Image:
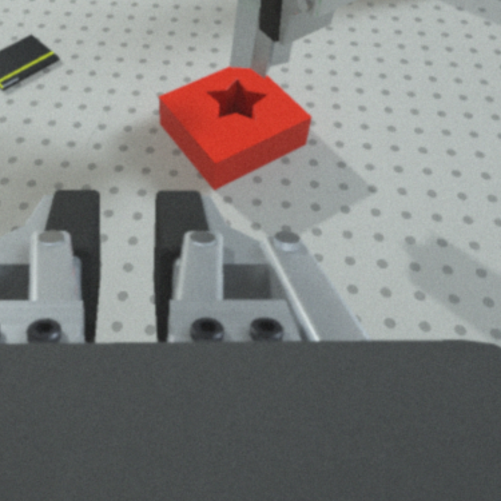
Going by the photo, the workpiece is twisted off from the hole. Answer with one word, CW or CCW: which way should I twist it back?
CCW
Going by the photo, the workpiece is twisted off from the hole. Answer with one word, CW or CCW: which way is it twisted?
CW
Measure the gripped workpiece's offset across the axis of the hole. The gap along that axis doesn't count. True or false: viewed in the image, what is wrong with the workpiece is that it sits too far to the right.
True
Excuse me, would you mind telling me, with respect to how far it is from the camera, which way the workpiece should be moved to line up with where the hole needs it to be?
Farther from the camera
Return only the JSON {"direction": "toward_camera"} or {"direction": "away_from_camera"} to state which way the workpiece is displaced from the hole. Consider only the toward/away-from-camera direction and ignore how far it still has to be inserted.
{"direction": "toward_camera"}
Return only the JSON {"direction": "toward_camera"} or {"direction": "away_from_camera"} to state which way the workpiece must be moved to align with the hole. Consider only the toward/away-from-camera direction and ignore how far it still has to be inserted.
{"direction": "away_from_camera"}
